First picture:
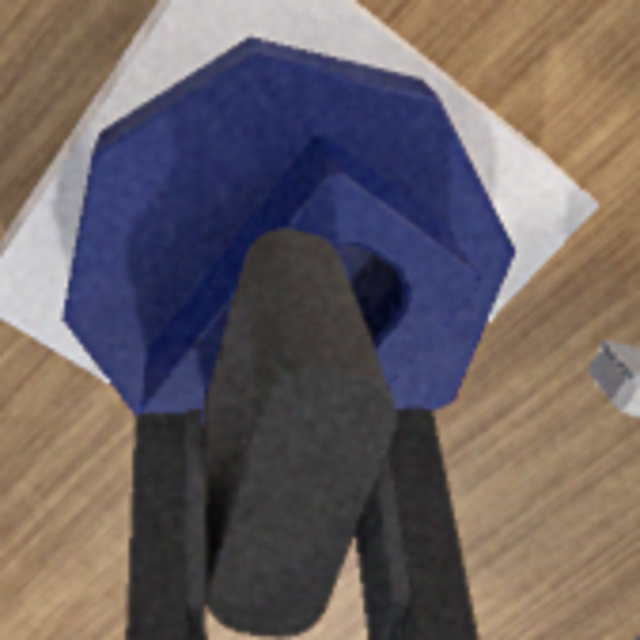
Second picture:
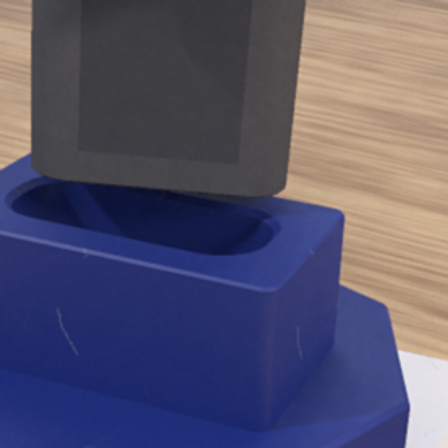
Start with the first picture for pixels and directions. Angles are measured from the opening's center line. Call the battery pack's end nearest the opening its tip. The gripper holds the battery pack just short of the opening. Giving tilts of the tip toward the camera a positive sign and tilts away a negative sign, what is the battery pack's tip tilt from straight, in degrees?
-3°
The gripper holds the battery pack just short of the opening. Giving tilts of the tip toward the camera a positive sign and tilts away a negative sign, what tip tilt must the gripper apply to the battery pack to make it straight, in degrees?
+3°
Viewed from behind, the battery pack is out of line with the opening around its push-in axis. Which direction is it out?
Counterclockwise
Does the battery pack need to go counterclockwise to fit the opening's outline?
No
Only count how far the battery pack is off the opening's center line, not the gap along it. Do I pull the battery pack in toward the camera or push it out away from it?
Push it out away from the camera, 4.8 mm.
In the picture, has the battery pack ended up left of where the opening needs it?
Yes
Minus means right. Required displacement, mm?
-5.1 mm
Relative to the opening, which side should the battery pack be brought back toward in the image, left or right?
Right
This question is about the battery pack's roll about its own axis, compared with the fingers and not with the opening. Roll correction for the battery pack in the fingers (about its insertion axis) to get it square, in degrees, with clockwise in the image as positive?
-15°
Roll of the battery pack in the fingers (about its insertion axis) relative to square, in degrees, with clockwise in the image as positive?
15°
